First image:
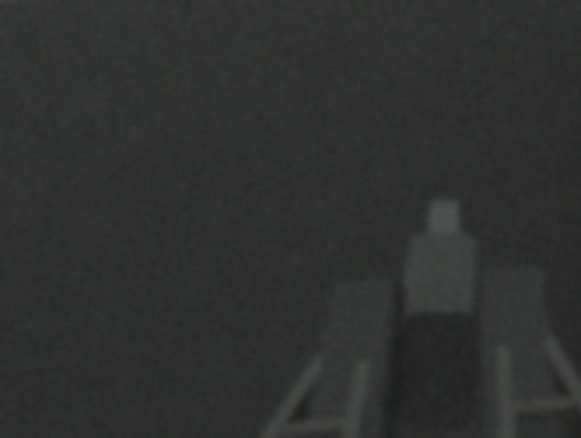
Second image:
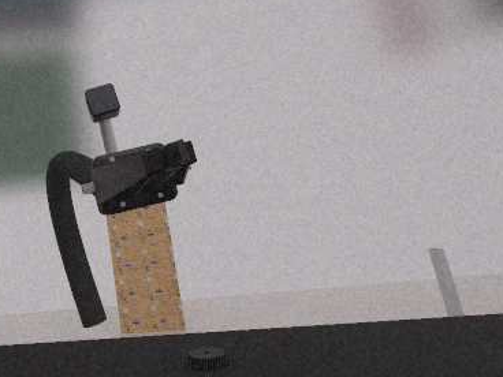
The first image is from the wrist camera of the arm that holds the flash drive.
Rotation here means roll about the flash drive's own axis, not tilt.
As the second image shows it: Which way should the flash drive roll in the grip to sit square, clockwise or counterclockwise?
clockwise

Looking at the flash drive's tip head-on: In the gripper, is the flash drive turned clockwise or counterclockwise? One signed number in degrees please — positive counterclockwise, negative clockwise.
+5
